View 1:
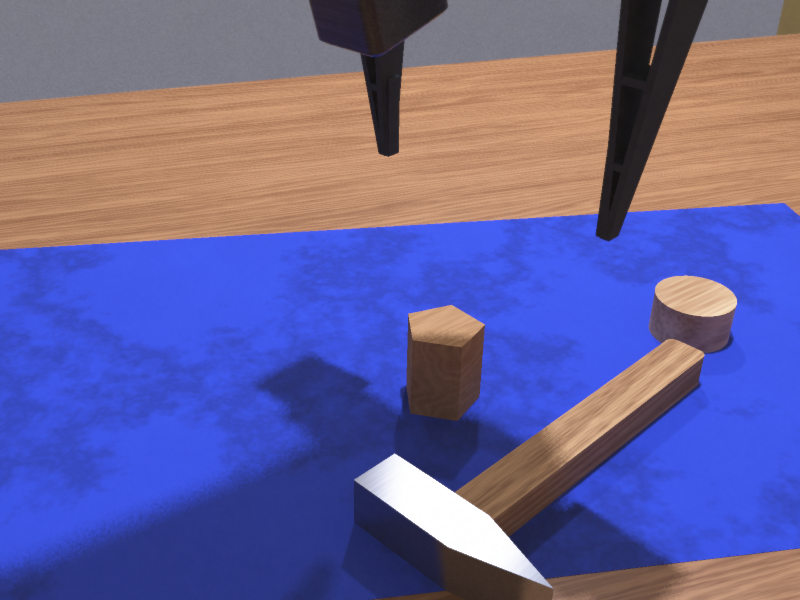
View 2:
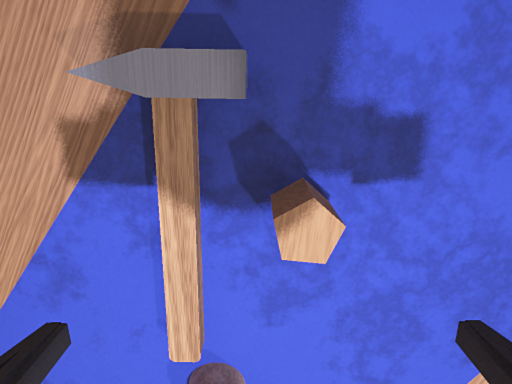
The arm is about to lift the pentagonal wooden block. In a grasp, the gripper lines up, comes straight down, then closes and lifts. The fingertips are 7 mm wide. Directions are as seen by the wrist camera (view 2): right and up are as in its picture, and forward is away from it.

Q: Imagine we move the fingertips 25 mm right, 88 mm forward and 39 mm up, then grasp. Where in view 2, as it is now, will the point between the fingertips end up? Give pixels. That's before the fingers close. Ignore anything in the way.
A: [304, 189]

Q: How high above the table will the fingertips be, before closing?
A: 22 mm

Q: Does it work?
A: No.
